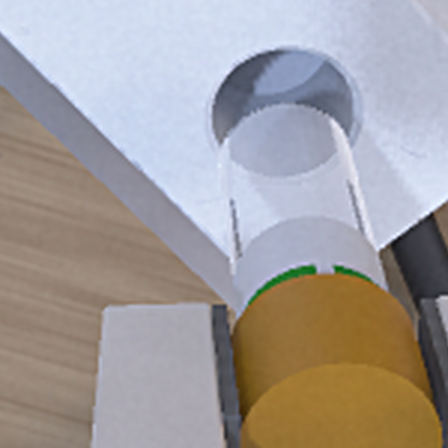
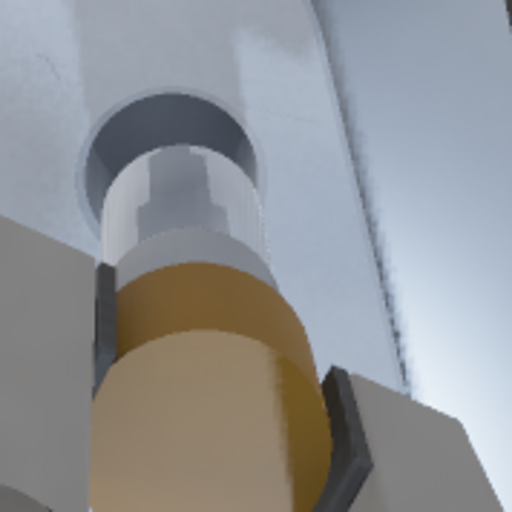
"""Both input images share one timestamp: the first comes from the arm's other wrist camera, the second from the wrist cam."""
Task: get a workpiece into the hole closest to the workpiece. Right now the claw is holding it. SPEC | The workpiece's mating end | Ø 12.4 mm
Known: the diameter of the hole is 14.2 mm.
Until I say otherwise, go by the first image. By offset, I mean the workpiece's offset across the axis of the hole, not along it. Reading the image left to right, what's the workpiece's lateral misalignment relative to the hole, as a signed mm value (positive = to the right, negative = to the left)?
-0.7 mm
